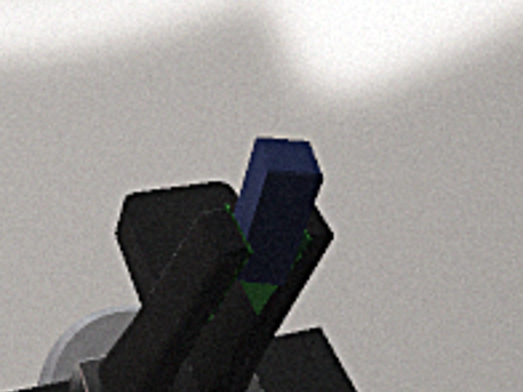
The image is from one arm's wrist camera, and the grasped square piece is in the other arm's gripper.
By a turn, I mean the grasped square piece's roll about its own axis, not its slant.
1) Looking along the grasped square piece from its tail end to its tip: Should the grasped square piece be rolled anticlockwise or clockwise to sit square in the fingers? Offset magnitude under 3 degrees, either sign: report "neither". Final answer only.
Clockwise
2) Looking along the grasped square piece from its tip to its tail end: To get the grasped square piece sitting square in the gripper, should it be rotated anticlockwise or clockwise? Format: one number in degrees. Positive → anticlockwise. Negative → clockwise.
20
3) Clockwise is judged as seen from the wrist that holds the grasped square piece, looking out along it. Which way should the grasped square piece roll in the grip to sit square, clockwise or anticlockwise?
Clockwise
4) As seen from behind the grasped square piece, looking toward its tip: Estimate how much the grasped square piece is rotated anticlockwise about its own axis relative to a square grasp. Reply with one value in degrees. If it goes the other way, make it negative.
20
